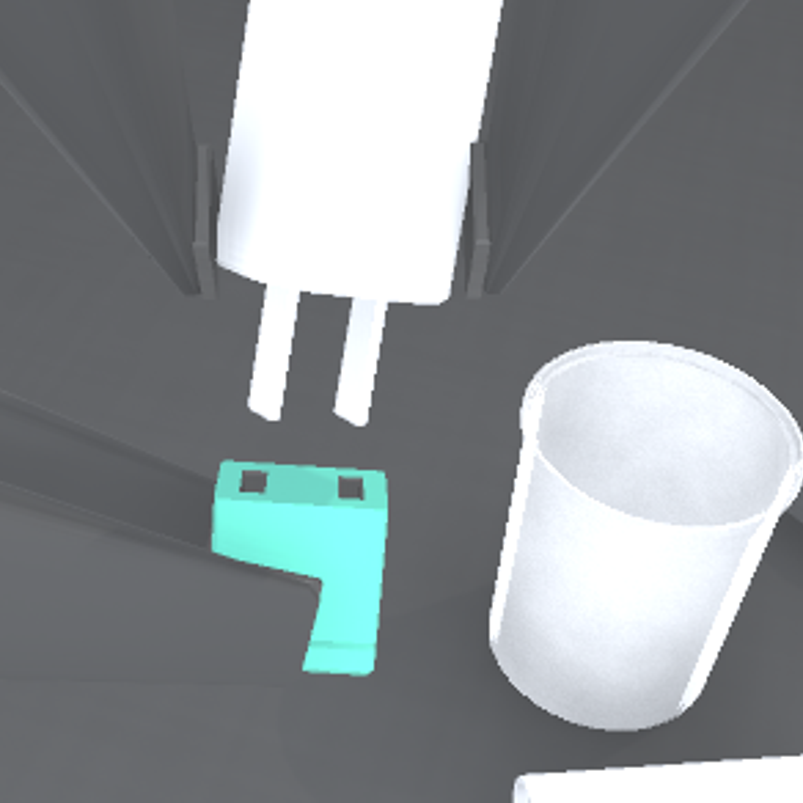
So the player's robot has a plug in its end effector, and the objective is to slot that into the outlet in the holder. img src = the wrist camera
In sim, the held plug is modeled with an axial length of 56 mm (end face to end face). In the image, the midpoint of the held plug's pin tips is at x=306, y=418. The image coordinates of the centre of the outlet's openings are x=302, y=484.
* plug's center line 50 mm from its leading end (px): x=371, y=23
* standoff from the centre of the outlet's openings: 8 mm
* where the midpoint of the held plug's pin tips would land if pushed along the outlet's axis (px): x=302, y=478
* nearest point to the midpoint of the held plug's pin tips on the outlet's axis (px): x=306, y=423
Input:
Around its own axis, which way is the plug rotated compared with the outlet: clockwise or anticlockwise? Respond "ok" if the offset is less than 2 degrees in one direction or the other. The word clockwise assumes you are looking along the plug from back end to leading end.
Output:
anticlockwise
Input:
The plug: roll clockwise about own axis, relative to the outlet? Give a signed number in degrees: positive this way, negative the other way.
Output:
-27
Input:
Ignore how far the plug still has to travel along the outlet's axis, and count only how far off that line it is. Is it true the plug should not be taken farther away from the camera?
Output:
Yes
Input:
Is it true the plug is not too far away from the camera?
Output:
No
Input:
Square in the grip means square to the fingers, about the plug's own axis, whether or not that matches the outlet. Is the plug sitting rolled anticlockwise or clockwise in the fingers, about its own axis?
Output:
anticlockwise
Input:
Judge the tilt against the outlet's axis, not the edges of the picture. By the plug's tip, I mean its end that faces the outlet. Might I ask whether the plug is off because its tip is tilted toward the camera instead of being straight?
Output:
Yes
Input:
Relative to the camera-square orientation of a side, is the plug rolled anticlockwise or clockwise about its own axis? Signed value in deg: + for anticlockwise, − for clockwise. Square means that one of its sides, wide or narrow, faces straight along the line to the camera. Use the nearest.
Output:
28
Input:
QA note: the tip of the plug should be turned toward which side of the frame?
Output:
Right
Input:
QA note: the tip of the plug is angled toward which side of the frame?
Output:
Left
